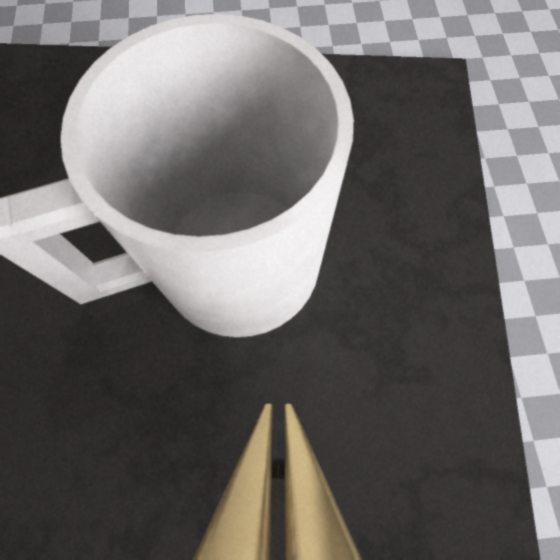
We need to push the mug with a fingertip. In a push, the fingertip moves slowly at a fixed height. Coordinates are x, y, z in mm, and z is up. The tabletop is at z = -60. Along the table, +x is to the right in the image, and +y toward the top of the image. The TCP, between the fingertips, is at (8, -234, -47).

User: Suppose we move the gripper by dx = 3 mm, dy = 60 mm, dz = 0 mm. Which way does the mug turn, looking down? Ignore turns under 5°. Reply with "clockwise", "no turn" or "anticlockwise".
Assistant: anticlockwise

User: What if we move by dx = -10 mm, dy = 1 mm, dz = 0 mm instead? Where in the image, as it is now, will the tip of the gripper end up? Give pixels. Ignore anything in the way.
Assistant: (251, 408)
